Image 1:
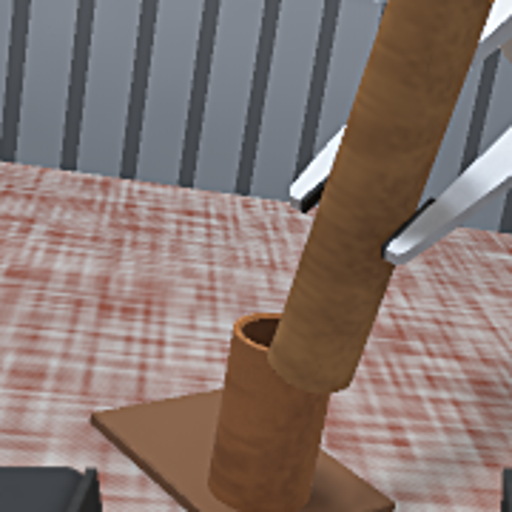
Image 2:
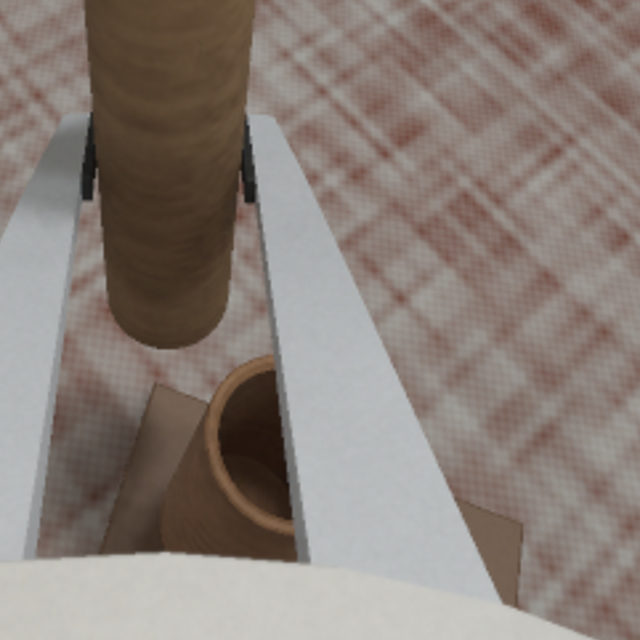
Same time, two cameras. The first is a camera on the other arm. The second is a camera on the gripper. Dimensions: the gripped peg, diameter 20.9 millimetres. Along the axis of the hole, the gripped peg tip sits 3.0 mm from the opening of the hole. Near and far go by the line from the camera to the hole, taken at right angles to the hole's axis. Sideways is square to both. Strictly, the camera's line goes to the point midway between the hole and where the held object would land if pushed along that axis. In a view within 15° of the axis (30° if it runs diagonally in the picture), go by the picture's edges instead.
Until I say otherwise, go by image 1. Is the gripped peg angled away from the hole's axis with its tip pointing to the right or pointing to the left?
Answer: Left
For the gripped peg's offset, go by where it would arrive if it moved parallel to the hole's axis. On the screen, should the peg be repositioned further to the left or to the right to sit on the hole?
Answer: It should be repositioned further to the left.
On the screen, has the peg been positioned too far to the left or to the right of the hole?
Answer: It has been positioned too far to the right.
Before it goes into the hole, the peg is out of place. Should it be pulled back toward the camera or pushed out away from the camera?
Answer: Pushed out
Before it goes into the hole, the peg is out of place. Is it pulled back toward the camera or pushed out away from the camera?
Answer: Pulled back
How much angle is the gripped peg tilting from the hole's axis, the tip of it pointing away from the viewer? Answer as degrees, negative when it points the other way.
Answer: 4.8
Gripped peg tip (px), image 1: (308, 372)
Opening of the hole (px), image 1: (287, 332)
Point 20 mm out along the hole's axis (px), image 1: (300, 262)
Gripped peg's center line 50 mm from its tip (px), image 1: (376, 182)
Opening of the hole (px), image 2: (291, 439)
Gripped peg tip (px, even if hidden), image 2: (167, 293)
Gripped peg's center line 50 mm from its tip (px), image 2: (168, 132)
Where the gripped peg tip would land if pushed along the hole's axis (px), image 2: (165, 301)
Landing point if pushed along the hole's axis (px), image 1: (306, 383)
